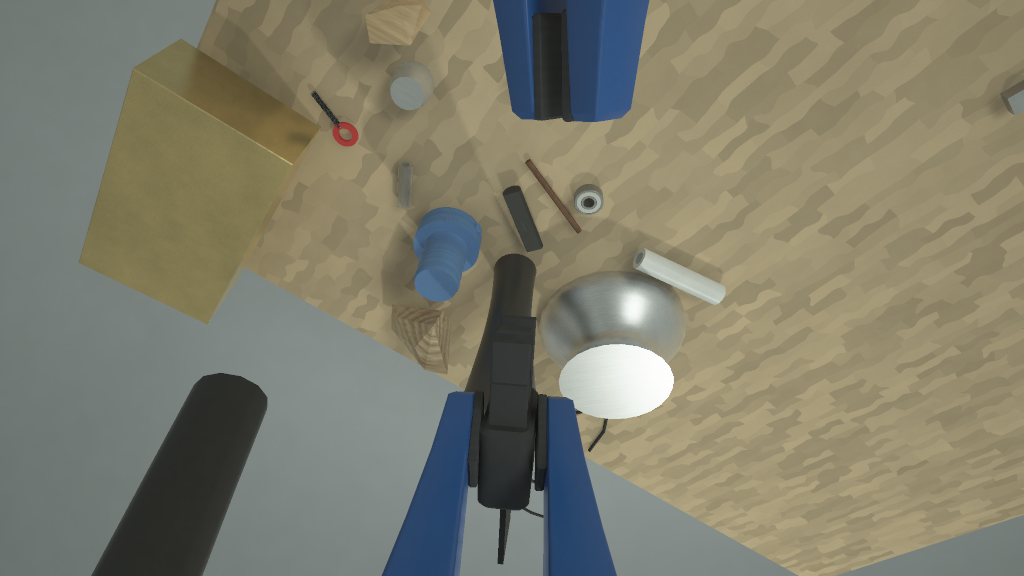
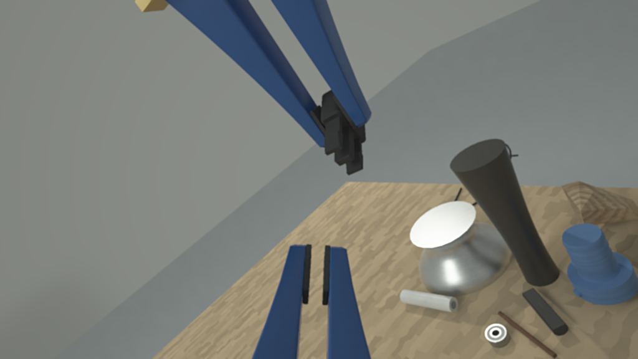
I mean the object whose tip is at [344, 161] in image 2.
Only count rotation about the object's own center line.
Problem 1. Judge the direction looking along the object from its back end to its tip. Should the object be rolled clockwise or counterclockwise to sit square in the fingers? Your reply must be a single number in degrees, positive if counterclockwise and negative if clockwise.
-4

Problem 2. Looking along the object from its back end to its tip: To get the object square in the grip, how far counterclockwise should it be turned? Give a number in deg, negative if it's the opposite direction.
-4
